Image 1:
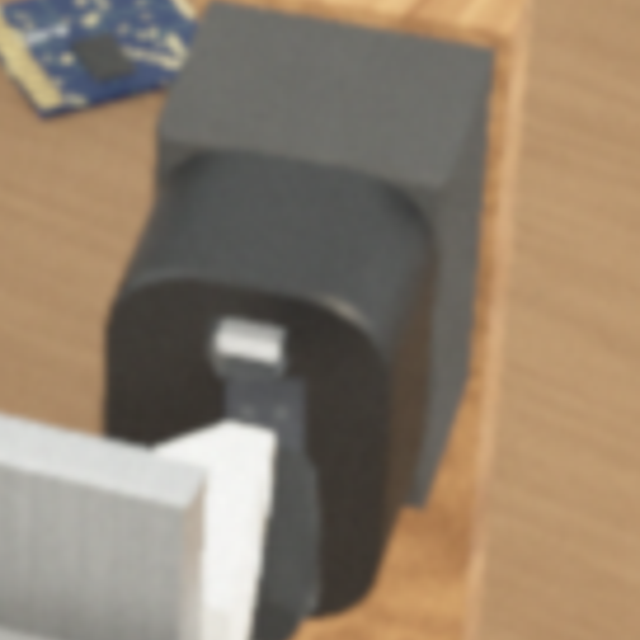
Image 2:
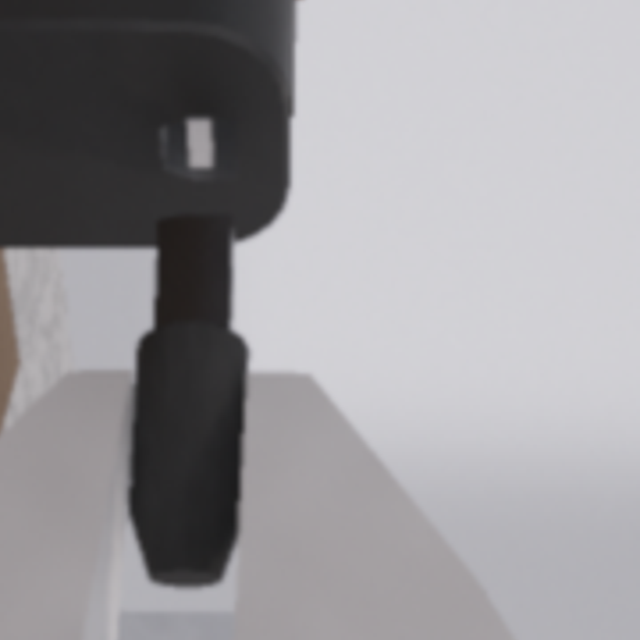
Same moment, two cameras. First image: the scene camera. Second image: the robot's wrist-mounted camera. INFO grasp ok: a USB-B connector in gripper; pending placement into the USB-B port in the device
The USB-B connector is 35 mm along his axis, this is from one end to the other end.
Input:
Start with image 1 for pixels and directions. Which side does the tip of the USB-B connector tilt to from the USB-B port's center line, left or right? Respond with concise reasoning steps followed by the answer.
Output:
Tip at (262, 404)
30 mm back along its center line: (266, 595)
If it were straight, that would be at (191, 589)
The difference has a component of 71.6 px right
At about 10.02 px/mm, that's 71.6 / 10.02 = 7.1 mm
Its back end leans asin(7.1 / 30) = 14° that way, so its tip points left
Answer: left
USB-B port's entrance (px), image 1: (246, 351)
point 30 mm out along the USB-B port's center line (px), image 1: (175, 532)
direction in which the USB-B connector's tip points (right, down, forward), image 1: [-0.02, -0.63, 0.78]
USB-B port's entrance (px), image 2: (199, 149)
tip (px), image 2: (196, 232)
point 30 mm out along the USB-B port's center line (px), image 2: (182, 392)
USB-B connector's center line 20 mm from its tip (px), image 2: (190, 422)
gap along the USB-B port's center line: 7.9 mm
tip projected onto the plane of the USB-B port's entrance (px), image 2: (200, 175)
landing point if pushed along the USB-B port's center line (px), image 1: (280, 358)
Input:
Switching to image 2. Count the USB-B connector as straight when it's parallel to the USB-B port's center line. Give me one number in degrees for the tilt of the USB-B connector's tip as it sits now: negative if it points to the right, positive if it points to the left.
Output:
+2°
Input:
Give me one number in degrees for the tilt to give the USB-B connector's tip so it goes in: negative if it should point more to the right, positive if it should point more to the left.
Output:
-2°
